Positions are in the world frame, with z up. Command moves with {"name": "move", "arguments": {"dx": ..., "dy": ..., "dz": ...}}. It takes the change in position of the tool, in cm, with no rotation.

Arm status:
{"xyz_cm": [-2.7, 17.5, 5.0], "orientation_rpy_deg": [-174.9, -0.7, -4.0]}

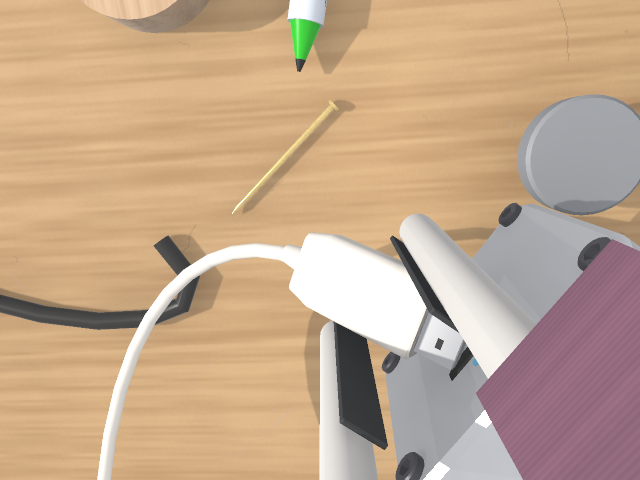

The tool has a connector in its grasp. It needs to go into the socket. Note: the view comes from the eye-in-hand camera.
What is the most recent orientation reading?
[-174.9, -0.7, -4.0]

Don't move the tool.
{"name": "move", "arguments": {"dx": 0.0, "dy": 0.0, "dz": 0.0}}
